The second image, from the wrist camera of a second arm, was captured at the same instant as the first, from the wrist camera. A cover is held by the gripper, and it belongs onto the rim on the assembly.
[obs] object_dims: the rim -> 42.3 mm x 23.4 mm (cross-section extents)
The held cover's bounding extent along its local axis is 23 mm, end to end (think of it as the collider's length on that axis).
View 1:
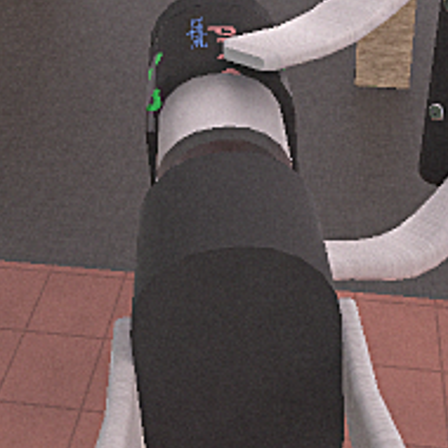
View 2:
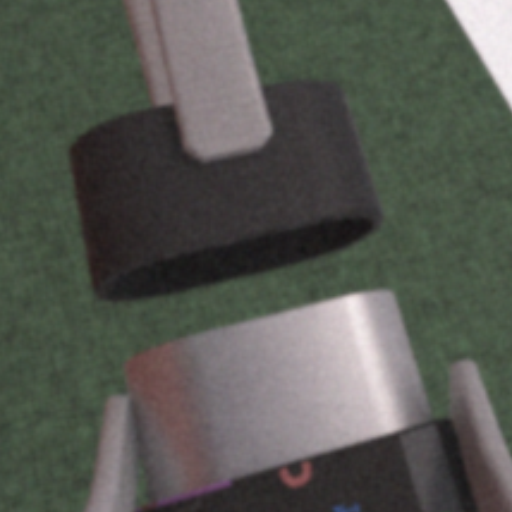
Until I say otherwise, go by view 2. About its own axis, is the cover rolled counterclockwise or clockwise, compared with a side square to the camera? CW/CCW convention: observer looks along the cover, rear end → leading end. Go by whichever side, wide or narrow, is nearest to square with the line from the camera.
counterclockwise
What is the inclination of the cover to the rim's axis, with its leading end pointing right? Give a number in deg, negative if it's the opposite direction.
0
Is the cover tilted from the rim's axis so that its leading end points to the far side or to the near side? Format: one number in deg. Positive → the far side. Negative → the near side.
0
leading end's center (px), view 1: (232, 276)
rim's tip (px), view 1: (229, 233)
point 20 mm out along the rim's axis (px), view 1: (235, 315)
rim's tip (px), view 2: (261, 330)
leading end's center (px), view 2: (243, 259)
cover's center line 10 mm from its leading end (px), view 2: (228, 200)
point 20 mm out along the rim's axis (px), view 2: (229, 207)
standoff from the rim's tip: 11.3 mm
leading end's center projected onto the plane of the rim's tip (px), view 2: (261, 330)
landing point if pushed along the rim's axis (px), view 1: (229, 233)
